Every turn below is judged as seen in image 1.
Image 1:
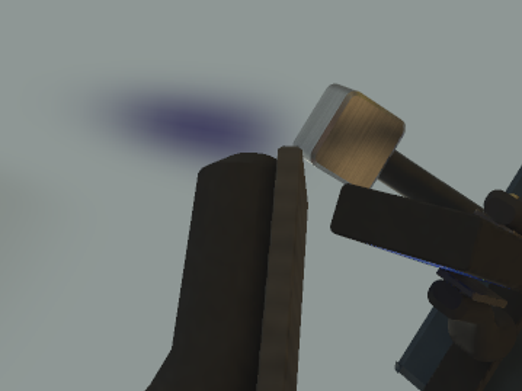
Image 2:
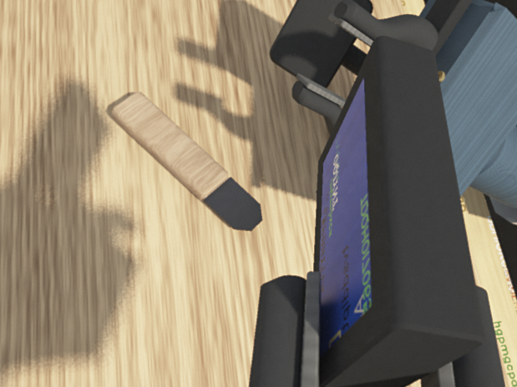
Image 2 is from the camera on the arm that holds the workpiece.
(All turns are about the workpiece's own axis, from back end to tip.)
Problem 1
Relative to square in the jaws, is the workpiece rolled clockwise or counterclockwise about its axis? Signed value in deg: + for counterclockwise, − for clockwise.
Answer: 18.3
